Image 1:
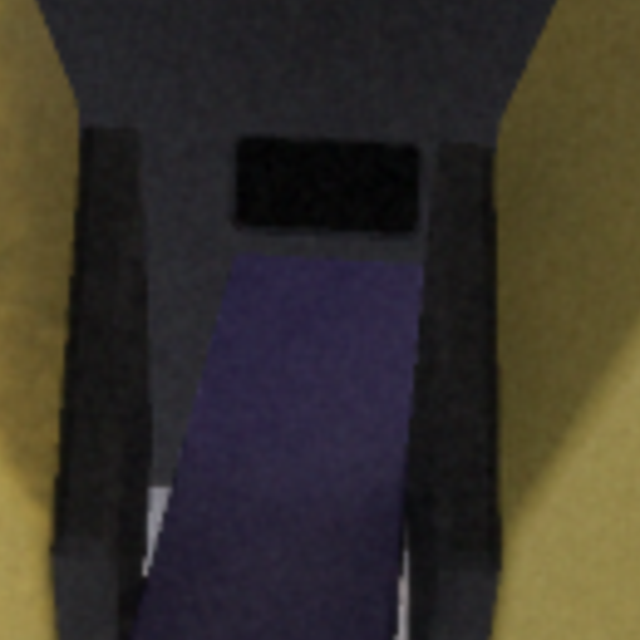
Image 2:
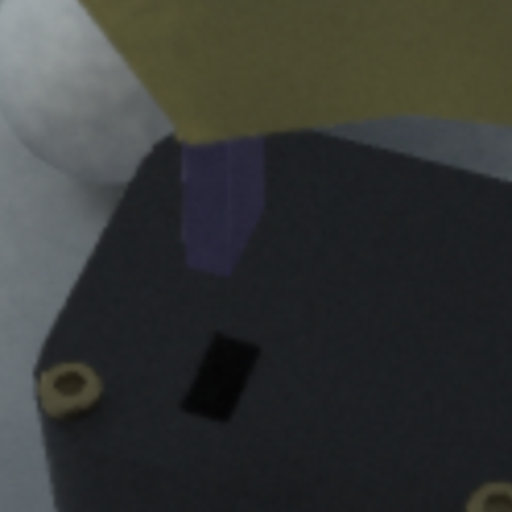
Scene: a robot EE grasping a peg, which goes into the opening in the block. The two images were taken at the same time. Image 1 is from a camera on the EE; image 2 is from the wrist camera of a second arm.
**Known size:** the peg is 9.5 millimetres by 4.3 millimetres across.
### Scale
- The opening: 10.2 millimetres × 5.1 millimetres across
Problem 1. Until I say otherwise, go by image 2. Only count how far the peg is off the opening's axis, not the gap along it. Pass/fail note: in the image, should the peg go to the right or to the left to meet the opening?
To the left

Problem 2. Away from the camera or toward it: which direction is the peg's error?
Toward the camera.

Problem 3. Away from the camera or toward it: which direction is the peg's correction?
Away from the camera.

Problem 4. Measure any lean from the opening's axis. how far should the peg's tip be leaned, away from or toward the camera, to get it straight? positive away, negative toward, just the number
+2.3°
